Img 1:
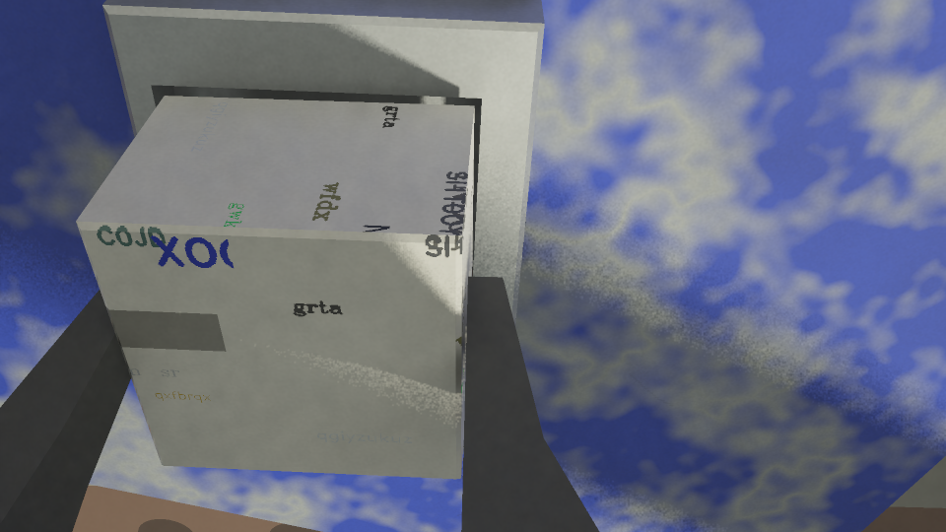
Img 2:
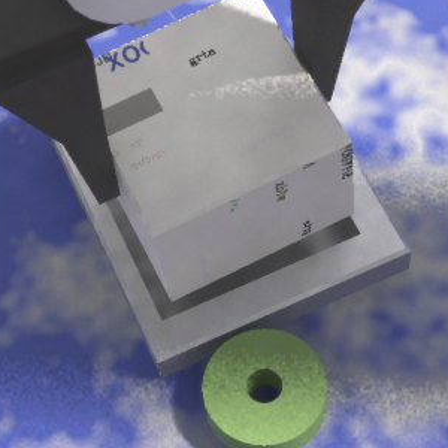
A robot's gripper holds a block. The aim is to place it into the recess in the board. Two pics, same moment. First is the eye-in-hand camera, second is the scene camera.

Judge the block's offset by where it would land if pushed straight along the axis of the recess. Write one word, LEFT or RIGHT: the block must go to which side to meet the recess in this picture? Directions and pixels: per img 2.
LEFT
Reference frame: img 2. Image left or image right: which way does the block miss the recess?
Image right
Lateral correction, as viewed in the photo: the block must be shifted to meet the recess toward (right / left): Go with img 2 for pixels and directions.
Left
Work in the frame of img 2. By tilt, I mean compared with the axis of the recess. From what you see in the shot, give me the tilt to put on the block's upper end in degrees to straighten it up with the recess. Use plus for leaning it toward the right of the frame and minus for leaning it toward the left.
2°
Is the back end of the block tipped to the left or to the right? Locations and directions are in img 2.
left
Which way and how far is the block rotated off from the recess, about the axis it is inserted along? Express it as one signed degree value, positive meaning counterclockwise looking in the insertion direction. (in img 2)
+2°
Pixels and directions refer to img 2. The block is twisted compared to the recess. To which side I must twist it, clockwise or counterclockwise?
Clockwise
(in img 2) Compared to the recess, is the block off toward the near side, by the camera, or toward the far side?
Toward the far side, 2.3 mm.
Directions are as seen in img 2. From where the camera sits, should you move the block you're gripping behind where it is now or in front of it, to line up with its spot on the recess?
In front
